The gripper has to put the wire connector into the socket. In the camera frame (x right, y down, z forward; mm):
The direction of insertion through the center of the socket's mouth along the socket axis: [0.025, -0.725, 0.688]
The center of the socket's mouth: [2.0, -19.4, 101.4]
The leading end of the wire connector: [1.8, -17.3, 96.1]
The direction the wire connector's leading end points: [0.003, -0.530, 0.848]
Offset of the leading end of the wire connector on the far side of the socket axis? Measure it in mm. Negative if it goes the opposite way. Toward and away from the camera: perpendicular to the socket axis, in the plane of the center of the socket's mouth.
-2
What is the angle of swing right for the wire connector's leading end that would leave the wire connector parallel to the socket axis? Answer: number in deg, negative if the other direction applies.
1.2
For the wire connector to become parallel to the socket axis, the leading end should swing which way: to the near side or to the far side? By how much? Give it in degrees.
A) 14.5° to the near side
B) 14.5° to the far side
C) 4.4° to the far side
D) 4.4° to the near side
A
